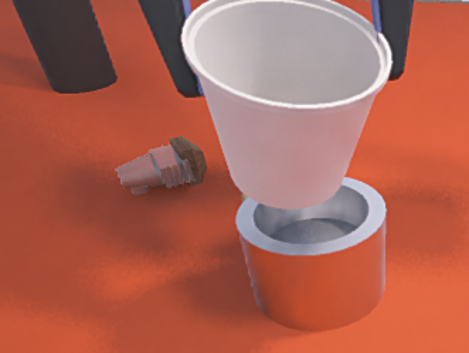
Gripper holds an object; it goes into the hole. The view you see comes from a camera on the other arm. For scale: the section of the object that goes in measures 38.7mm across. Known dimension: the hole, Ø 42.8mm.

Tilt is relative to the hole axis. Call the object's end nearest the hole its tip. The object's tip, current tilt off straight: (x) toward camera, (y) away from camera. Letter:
y
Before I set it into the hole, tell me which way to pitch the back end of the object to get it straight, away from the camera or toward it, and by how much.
Away from the camera by 16°
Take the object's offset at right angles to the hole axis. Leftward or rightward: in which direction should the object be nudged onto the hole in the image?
Rightward
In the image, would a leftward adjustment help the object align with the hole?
No
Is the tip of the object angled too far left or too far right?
Too far left
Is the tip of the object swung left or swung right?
It's swung left.
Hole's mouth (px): (311, 210)
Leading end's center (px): (287, 167)
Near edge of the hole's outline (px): (316, 243)
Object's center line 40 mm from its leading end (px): (290, 51)
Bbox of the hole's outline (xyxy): [253, 181, 368, 244]
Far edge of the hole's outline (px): (307, 182)
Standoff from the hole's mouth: 17.4 mm
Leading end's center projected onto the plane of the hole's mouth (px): (294, 211)
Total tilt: 18°
